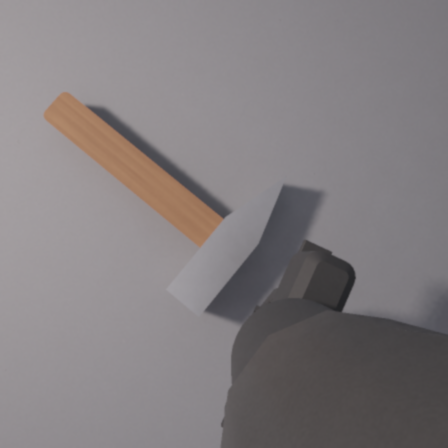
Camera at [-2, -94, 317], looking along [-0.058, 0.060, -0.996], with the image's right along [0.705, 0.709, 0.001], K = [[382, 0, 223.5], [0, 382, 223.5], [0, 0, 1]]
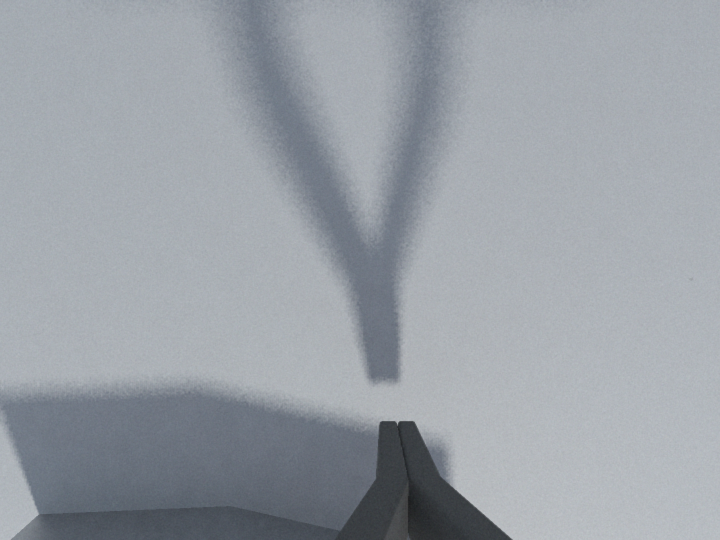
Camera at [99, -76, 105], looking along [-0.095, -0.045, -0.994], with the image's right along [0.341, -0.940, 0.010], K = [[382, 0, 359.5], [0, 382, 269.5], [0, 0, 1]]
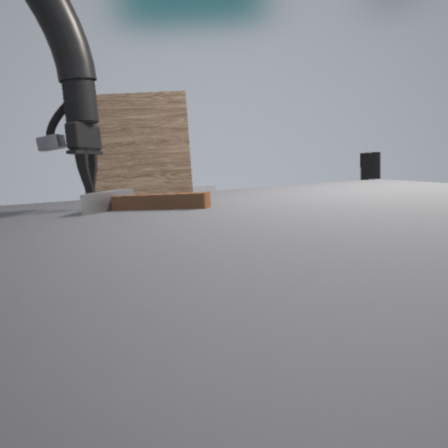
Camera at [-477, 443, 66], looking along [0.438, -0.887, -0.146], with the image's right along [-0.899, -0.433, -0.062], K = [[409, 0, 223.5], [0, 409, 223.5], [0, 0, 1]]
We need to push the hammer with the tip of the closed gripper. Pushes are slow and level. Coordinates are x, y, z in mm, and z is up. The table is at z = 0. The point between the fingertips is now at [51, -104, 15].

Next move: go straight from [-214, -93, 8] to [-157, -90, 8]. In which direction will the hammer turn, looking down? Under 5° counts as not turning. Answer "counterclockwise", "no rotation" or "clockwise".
no rotation
